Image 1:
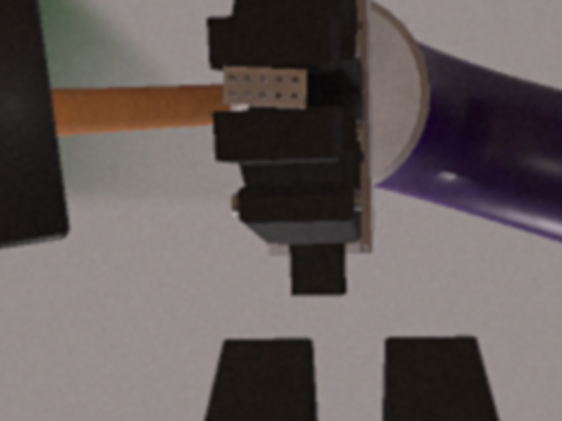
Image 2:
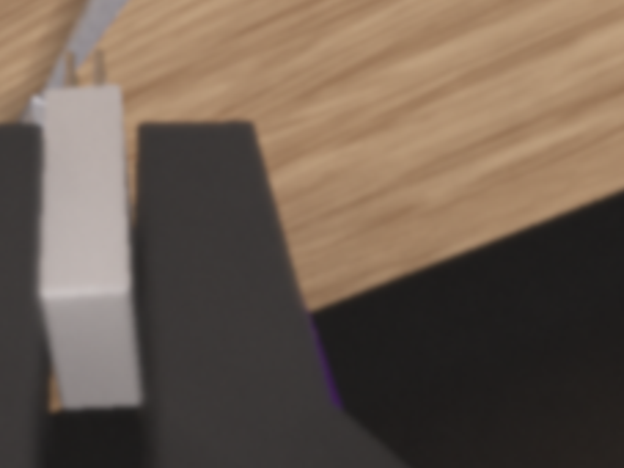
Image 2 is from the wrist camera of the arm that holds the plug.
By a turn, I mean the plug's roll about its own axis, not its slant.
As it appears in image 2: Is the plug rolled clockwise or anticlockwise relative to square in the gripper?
Anticlockwise
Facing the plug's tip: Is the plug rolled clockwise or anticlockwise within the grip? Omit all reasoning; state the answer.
Clockwise
